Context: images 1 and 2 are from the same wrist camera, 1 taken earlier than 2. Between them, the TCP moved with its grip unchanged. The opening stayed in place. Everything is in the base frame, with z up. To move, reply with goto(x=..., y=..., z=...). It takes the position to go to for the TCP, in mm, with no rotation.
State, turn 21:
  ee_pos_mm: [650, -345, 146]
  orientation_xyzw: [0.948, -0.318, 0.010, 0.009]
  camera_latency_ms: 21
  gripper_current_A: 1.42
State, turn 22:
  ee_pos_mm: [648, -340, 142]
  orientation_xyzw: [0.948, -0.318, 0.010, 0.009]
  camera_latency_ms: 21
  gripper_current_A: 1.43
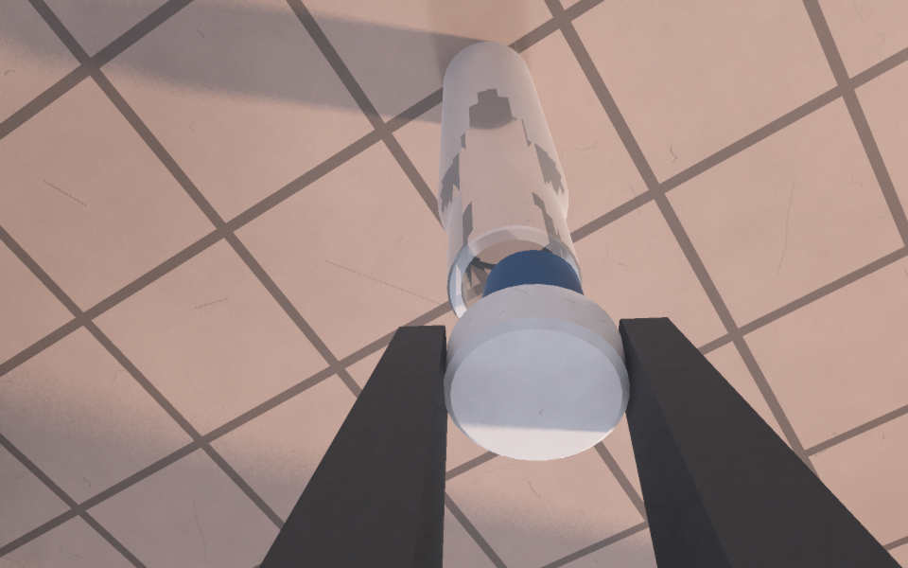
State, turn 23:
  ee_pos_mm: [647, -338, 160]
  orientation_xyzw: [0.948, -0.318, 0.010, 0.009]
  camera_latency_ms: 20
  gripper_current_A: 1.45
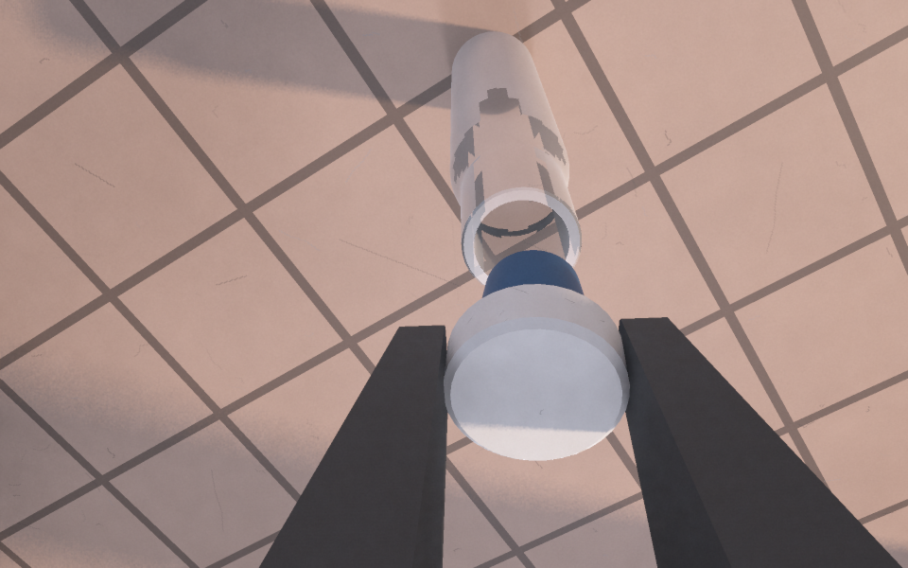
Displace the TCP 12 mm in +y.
goto(x=647, y=-326, z=160)
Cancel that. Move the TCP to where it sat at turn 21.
goto(x=650, y=-345, z=146)
